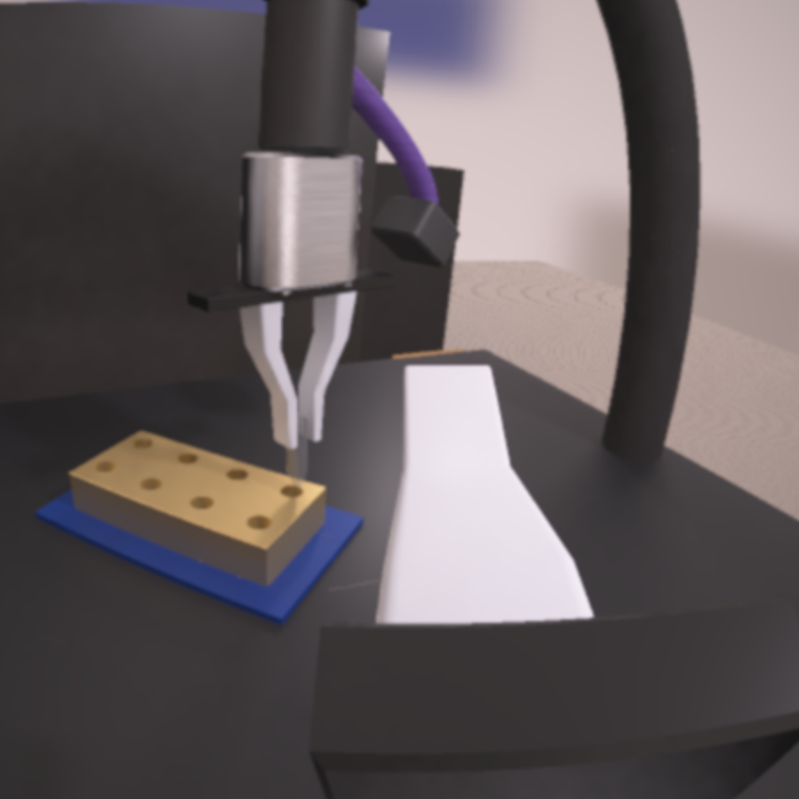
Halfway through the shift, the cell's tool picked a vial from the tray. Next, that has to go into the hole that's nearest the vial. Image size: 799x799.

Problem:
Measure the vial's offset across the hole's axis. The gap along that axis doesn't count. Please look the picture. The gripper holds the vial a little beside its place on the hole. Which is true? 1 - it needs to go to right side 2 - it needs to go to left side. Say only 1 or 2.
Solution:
2
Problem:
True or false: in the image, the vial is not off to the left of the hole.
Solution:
True
